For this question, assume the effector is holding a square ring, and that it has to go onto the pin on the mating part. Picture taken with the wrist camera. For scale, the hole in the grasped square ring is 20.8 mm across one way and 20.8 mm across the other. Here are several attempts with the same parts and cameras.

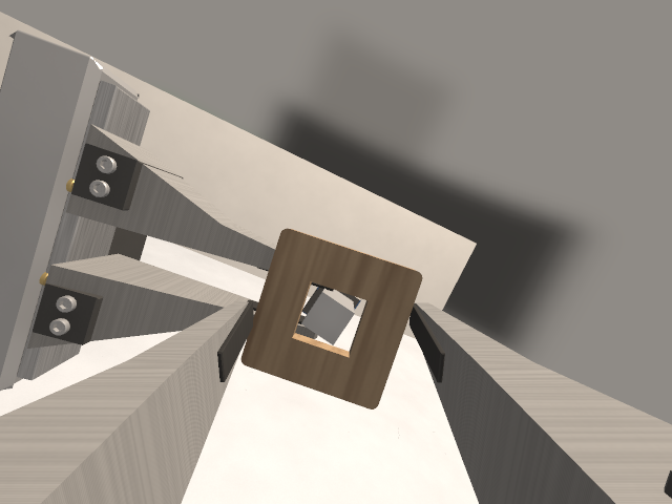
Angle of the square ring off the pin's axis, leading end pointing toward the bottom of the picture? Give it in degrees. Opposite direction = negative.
-3

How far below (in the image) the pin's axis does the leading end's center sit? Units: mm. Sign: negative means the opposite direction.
-2

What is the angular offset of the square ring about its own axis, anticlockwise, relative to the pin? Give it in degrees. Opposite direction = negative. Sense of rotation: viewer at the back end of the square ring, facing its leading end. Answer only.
15

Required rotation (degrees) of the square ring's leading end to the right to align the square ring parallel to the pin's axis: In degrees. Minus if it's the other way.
-1

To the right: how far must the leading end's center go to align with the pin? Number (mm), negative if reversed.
-1

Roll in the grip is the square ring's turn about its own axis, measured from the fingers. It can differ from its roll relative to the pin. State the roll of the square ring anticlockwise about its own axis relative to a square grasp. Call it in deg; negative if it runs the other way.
-18
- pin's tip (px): [327, 318]

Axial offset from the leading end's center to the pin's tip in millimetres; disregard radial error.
Unclear when looking along the axis: about 0 to 4 mm. A look from the side would help.

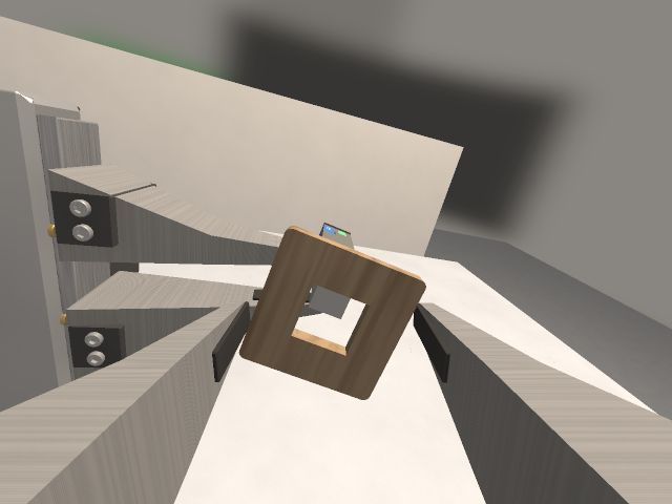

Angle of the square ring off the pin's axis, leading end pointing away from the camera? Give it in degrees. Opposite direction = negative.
0

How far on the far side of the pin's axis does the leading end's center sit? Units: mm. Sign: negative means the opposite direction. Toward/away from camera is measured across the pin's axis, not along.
1

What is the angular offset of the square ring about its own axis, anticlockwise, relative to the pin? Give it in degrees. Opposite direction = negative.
0

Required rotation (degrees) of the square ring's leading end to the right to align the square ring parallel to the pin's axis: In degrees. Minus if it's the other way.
0

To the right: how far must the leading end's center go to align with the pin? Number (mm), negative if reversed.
0

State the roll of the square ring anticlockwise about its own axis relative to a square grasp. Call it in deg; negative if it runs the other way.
-22
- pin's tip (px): [331, 298]
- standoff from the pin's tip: 12 mm
